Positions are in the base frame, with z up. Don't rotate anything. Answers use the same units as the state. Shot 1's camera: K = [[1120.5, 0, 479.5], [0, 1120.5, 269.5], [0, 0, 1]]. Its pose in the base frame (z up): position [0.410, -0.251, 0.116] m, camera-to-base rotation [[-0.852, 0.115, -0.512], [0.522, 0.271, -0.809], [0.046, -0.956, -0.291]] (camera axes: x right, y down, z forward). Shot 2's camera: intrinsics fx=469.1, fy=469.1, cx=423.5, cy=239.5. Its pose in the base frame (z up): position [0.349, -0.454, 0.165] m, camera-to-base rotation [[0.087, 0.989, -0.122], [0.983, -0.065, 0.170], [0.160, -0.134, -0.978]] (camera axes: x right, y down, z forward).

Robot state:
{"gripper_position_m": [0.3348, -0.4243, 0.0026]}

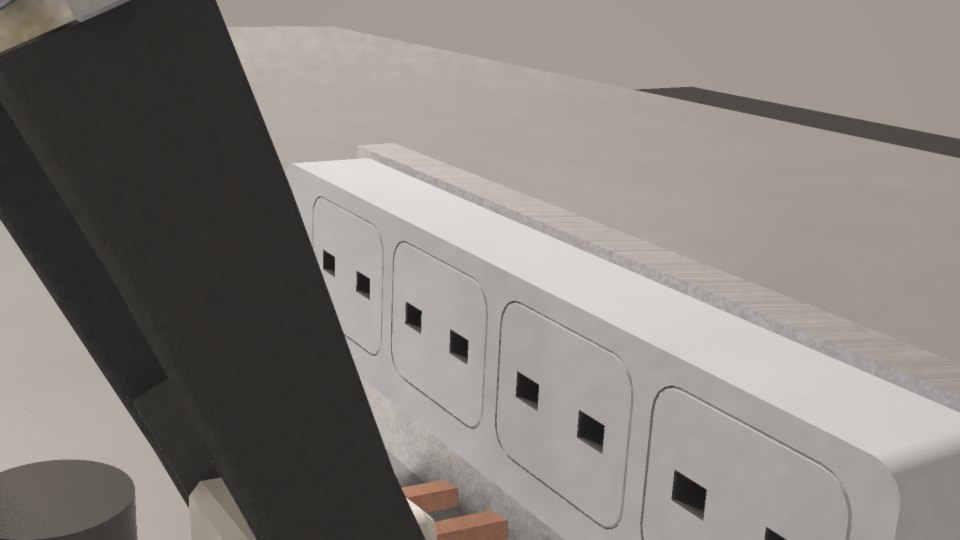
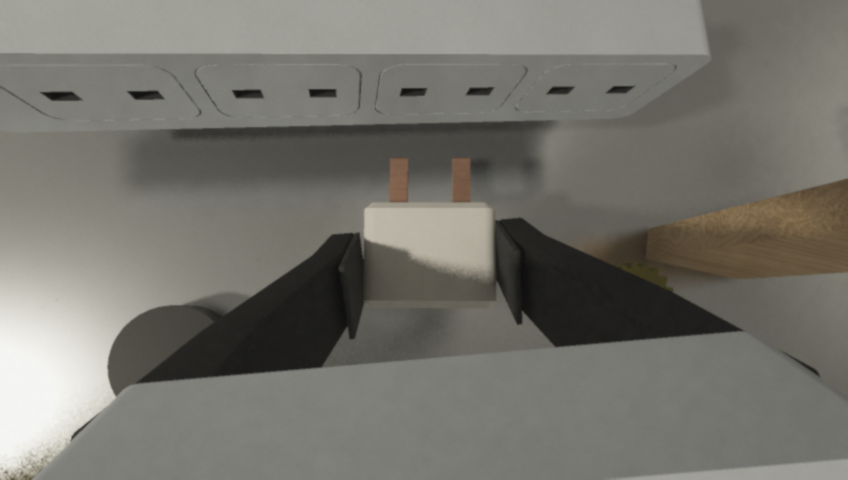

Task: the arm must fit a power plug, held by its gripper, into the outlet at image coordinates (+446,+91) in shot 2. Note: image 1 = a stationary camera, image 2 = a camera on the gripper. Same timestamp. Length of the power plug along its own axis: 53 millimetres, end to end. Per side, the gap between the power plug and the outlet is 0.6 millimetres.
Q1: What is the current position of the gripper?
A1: [0.3348, -0.4243, 0.0026]
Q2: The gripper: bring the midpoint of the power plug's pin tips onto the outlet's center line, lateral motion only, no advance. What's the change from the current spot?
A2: [0.0000, 0.0035, 0.0197]
